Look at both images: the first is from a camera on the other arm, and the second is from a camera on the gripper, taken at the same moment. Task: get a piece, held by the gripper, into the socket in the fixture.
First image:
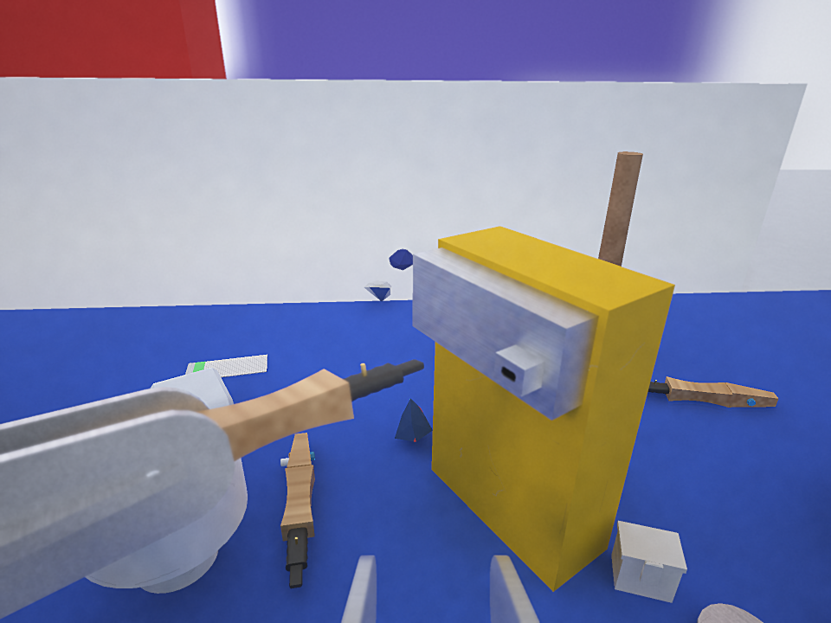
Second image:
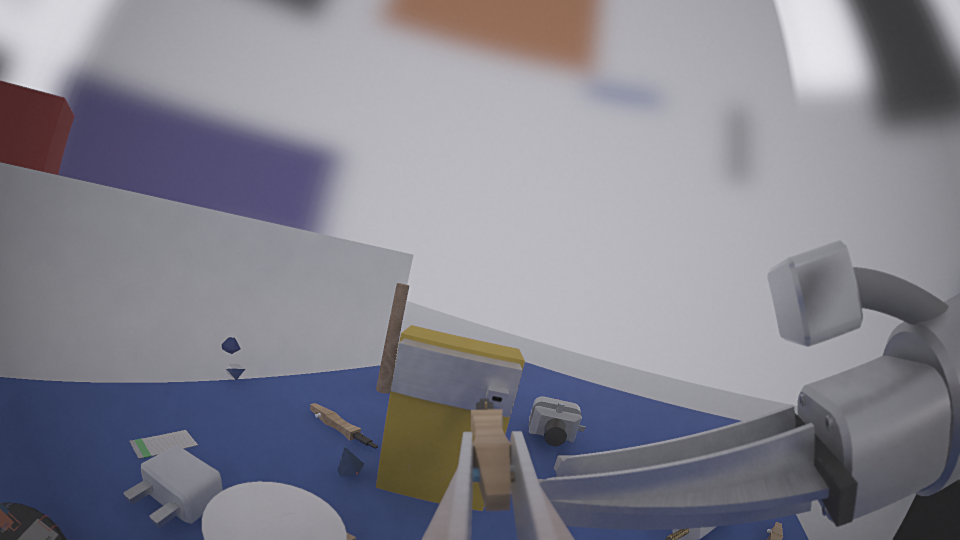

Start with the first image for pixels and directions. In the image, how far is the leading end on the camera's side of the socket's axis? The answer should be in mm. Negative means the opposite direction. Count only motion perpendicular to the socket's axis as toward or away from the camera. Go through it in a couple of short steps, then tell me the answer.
The first image: leading end at (419, 363), socket at (508, 374)
The second image: leading end at (484, 400), socket at (497, 399)
Let g be the gap along the axis, d the offset away from the first image's camera, and s the offset downward in the first image
s ≈ -11.0 mm
In the first image it looks 19.4 mm out along the axis: 0.78 g + 0.62 d + 0.03 s = 19.4
In the second image it looks -5.9 mm across the axis (right is positive): -0.94 d + 0.35 s = -5.9
Solving: g = 23.6 mm, d = 2.2 mm
Final answer: -2.2
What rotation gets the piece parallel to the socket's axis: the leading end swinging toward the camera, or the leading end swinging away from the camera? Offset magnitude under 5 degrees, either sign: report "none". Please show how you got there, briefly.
If it were straight, the piece would be seen about 60° from end-on
It's seen about 58° from end-on
Its rear end leans 60 - 58 = 2° toward the camera, so its leading end points away from the camera
Final answer: none
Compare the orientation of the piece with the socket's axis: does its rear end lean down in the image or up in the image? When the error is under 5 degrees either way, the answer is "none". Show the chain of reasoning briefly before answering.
Leading end at (419, 363)
30 mm back along its center line: (311, 402)
If it were straight, that would be at (309, 403)
The difference has a component of 0.4 px up in the image
At about 4.51 px/mm, that's 0.4 / 4.51 = 0.1 mm
Its rear end leans asin(0.1 / 30) = 0° that way
Final answer: none
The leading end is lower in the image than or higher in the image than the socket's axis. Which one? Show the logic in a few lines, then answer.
Leading end at (419, 363), socket at (508, 374)
Gap along the axis ≈ 23.5 mm
Pushed straight in, it lands at (488, 338)
Its miss has a component of 40.3 px up in the image
Scale that way ≈ 3.66 px/mm
Offset = 40.3 / 3.66 = 11.0 mm
Final answer: Higher
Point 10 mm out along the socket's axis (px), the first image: (480, 385)
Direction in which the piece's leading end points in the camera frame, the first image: [0.80, -0.23, 0.55]
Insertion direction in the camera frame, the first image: [0.82, -0.24, 0.52]
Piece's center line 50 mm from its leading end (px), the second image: (491, 451)
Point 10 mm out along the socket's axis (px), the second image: (497, 406)
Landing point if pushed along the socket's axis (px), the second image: (483, 383)
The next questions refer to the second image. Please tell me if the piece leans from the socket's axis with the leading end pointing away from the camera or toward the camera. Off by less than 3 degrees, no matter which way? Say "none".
none
